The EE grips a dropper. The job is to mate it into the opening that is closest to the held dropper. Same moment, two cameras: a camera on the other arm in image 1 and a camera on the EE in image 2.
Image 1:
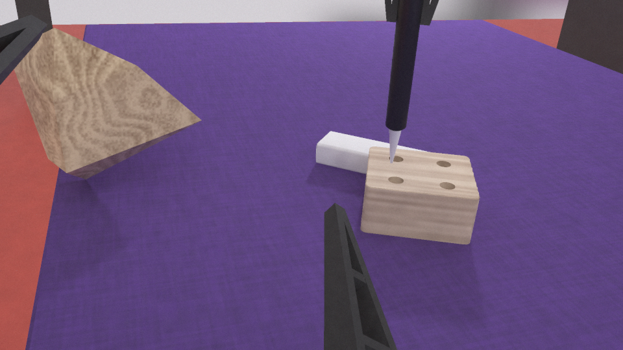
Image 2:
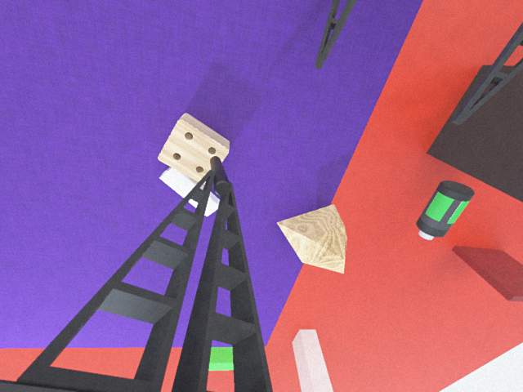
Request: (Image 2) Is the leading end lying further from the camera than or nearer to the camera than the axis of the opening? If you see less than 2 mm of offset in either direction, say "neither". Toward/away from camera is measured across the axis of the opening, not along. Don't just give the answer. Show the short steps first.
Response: Image 2: leading end at (214, 156), opening at (212, 150)
Image 1: leading end at (391, 162), opening at (395, 180)
Let g be the gap along the axis, d the offset away from image 2's camera, and s the offset to the right in image 2
s ≈ 3.2 mm
In image 2 it looks 4.4 mm out along the axis: 0.37 g + 0.93 d - 0.02 s = 4.4
In image 1 it looks 8.1 mm out along the axis: 0.89 g + 0.42 d - 0.16 s = 8.1
Solving: g = 9.1 mm, d = 1.2 mm
Answer: neither
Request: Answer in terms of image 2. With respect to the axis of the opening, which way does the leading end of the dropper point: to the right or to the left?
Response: Left
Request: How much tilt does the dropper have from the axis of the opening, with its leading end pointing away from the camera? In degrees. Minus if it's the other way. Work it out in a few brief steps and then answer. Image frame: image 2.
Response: Leading end at (214, 156)
50 mm back along its center line: (217, 169)
If it were straight, that would be at (208, 181)
The difference has a component of 12.8 px nearer to the camera
At about 1.16 px/mm, that's 12.8 / 1.16 = 11.0 mm
Its rear end leans asin(11.0 / 50) = 13° that way, so its leading end points further from the camera
Answer: 13
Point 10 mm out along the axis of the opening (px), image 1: (398, 161)
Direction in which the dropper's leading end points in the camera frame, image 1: [0.00, 0.76, 0.65]
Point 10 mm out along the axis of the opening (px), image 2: (211, 154)
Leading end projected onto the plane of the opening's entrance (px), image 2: (214, 152)
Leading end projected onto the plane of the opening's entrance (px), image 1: (389, 179)
